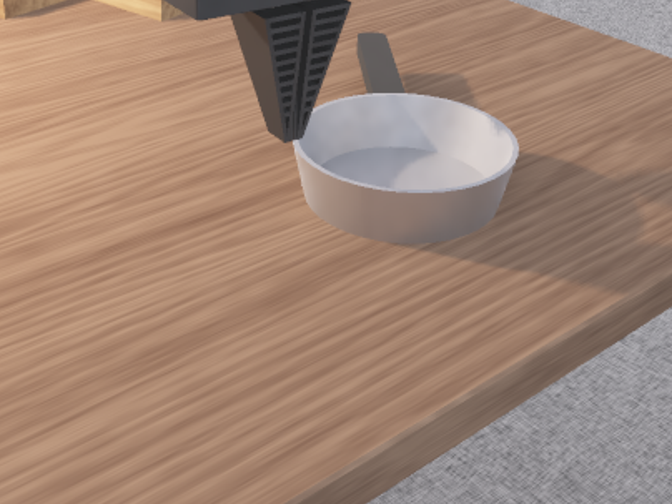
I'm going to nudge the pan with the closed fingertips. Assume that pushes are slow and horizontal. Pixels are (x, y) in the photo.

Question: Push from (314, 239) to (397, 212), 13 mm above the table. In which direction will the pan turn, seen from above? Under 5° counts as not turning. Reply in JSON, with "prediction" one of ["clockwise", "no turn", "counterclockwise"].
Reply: {"prediction": "counterclockwise"}
